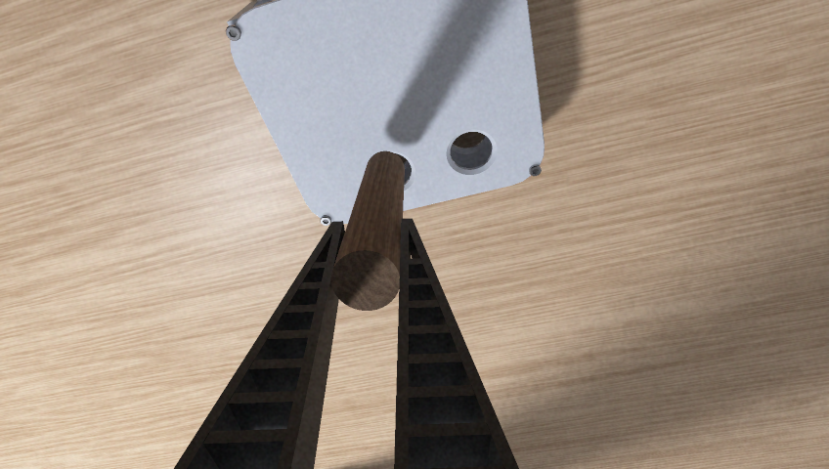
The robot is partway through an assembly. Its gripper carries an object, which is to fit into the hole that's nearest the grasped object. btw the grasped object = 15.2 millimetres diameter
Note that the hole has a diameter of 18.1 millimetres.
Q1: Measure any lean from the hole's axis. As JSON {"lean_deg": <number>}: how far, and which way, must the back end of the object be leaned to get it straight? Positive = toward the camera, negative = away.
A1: {"lean_deg": -14}
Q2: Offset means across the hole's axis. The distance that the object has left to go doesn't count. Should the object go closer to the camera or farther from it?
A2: Farther
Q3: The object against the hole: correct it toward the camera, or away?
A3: away
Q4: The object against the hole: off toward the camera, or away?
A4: toward the camera
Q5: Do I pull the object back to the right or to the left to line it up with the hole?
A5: right
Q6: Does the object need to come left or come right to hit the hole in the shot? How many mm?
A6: Right, 2 mm
